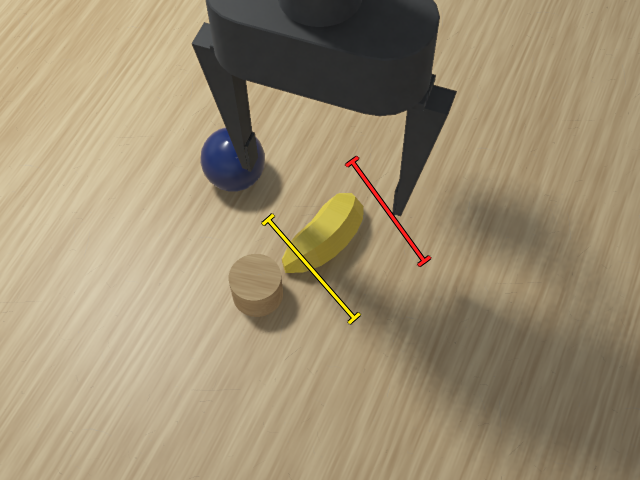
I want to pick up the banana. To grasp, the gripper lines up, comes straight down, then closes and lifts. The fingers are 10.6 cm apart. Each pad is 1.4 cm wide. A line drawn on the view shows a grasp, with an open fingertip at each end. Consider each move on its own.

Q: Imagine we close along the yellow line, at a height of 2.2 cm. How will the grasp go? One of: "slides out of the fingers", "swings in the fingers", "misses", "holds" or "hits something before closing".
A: slides out of the fingers

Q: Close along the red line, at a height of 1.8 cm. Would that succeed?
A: No.
